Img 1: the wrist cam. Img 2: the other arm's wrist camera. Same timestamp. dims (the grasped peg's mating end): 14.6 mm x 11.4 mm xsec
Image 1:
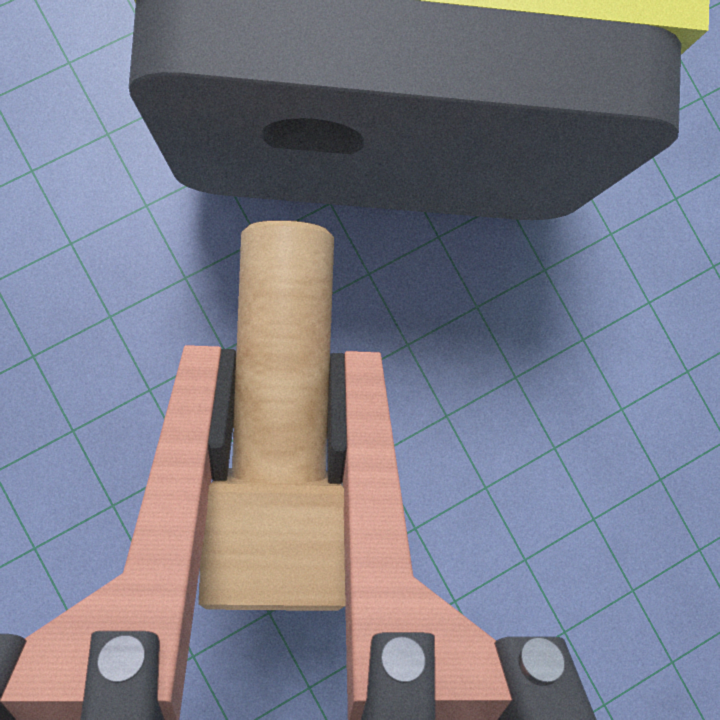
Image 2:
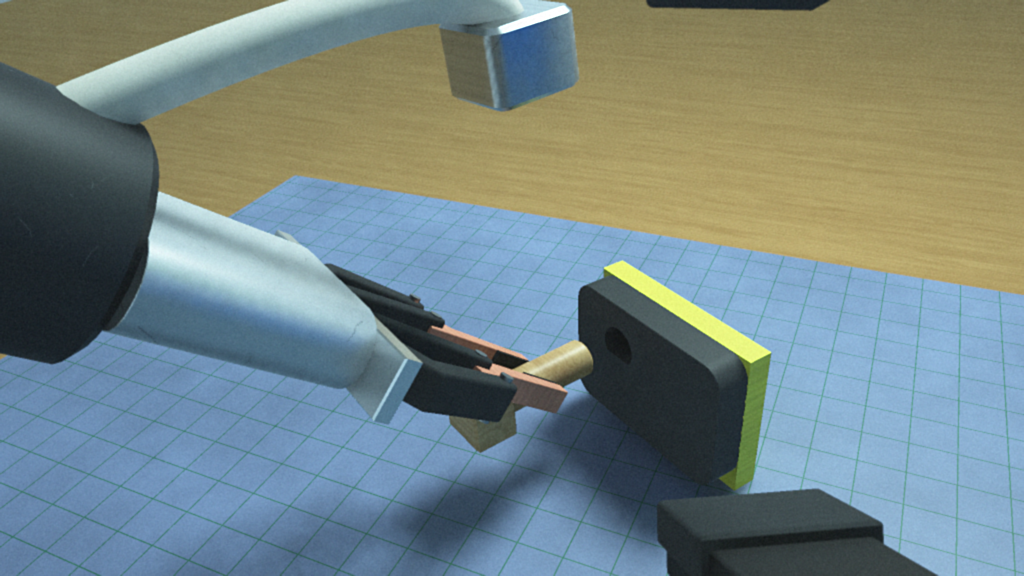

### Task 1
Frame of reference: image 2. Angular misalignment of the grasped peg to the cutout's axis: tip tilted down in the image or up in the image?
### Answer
Up

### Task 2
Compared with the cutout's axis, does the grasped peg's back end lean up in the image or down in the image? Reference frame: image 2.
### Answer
Down

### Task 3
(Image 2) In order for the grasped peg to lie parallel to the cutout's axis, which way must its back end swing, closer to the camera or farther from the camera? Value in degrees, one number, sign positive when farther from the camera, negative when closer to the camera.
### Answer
0.3

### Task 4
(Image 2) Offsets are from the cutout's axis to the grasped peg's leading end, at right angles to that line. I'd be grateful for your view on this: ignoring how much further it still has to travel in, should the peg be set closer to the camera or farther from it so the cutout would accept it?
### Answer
closer

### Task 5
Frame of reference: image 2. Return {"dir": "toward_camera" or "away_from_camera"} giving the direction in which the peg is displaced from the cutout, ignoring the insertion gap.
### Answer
{"dir": "away_from_camera"}
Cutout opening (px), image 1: [313, 139]
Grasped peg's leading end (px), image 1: [288, 230]
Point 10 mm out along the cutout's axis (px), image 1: [309, 201]
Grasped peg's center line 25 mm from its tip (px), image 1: [282, 389]
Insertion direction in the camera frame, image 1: [0.06, -1.00, 0.07]
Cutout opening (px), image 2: [618, 346]
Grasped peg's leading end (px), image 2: [582, 356]
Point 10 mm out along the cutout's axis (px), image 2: [597, 355]
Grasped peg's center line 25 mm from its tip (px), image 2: [530, 382]
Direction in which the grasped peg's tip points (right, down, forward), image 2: [0.82, -0.35, 0.45]
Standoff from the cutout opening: 15.0 mm
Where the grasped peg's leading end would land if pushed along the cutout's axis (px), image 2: [613, 343]
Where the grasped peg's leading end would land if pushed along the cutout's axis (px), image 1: [294, 137]
